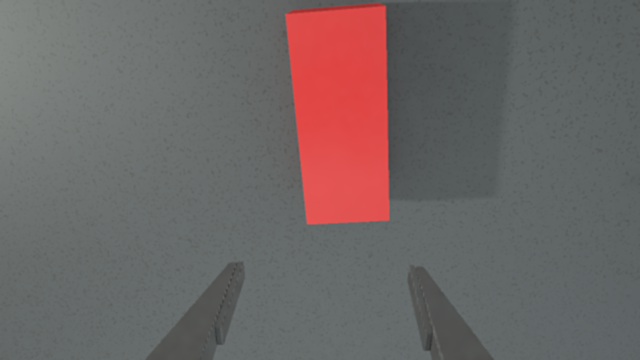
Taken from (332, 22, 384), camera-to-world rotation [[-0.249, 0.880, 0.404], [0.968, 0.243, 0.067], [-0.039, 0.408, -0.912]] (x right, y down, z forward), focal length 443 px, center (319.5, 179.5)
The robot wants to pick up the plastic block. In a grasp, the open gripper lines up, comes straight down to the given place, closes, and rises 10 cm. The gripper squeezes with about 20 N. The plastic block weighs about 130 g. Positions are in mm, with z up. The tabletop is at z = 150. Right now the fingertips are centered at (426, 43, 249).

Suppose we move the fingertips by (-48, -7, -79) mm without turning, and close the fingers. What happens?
It's held firmly, and lifts cleanly.

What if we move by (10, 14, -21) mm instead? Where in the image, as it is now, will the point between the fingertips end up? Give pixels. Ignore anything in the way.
(353, 268)

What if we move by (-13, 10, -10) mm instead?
(361, 233)

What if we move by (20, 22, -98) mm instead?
(357, 208)

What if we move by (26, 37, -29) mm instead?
(390, 297)

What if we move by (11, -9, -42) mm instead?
(302, 230)

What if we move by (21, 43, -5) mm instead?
(416, 329)
